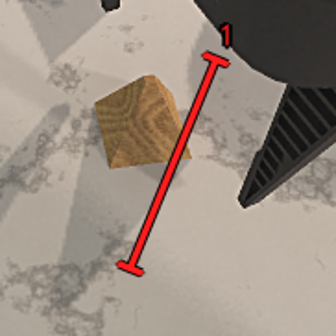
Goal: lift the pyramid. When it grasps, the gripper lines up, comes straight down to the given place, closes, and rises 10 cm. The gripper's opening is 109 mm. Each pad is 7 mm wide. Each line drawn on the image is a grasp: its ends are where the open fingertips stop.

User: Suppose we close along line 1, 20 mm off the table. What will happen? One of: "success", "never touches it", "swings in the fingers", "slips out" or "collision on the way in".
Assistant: never touches it
